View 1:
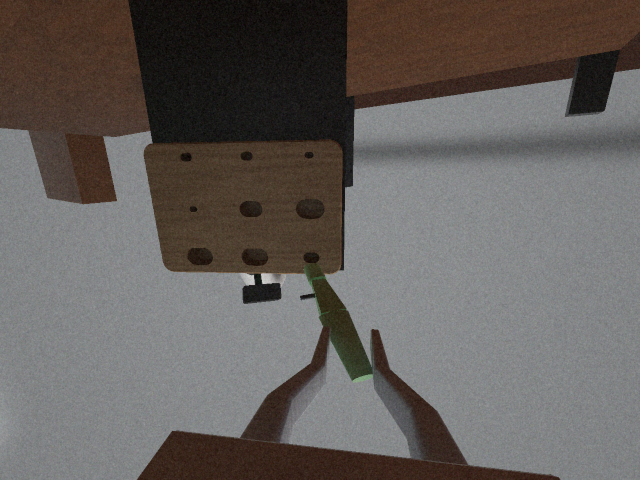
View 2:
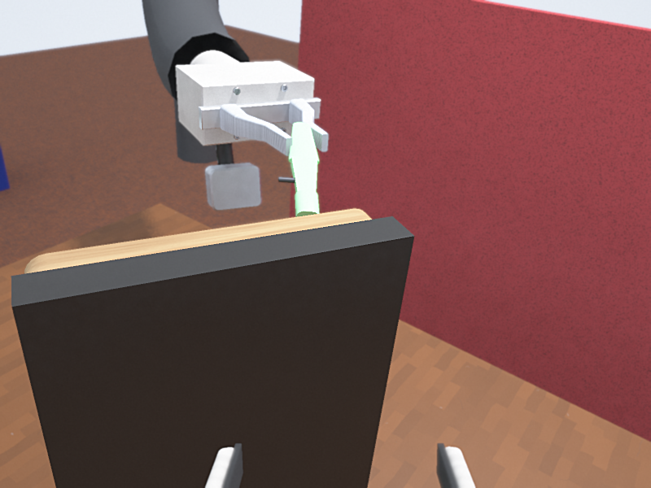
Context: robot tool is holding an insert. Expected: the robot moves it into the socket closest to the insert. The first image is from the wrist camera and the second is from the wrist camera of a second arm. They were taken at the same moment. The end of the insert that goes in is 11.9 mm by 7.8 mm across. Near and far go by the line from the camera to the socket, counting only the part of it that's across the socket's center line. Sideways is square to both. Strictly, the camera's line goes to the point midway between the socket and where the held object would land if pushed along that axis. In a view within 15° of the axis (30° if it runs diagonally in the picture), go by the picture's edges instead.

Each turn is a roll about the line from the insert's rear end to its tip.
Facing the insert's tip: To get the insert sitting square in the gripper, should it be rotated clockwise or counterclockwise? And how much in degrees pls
3° clockwise
